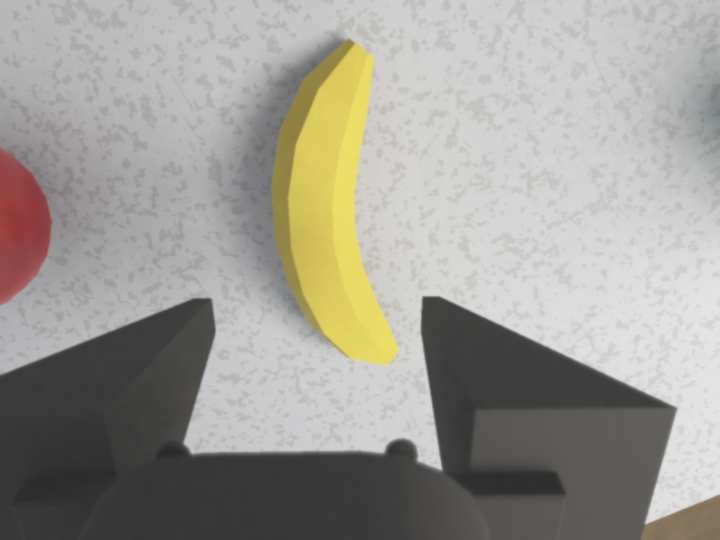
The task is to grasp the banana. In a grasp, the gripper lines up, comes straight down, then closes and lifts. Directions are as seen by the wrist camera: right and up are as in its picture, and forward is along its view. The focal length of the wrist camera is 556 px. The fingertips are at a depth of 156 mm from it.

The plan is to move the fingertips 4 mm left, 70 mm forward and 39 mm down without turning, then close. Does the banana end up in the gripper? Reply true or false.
false
